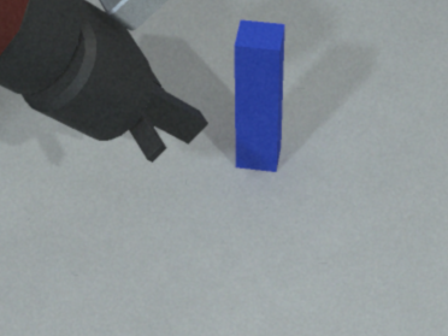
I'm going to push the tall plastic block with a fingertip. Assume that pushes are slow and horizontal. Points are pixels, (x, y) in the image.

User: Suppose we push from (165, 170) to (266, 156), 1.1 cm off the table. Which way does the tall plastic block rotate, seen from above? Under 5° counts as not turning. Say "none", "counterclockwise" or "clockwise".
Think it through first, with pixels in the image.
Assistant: In the image, it goes mostly right.
The center of mass is at (259, 99). Projected to the push's height, it's at (258, 146).
The push's line passes below the center of mass.
Pushing right, below the center of mass, turns it counterclockwise.
Answer: counterclockwise
